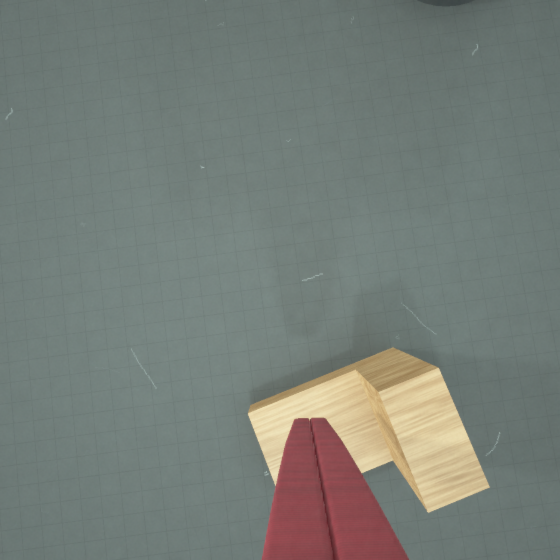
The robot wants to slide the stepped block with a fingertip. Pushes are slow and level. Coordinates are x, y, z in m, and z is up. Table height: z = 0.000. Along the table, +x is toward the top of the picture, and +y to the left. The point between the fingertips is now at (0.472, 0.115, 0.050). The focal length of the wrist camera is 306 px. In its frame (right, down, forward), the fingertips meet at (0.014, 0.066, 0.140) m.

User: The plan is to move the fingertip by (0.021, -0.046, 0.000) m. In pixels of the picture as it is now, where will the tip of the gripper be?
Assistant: (410, 376)

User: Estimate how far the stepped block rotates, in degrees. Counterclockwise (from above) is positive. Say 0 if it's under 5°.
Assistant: -28

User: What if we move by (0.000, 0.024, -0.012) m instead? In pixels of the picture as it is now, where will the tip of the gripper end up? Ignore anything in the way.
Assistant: (260, 414)

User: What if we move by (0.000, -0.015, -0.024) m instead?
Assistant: (334, 405)

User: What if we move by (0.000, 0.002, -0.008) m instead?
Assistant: (304, 417)

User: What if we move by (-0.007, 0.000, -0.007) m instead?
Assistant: (308, 433)

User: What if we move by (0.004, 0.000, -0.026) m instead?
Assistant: (305, 396)

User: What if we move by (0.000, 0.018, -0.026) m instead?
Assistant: (272, 404)

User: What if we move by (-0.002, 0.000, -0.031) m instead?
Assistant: (305, 404)
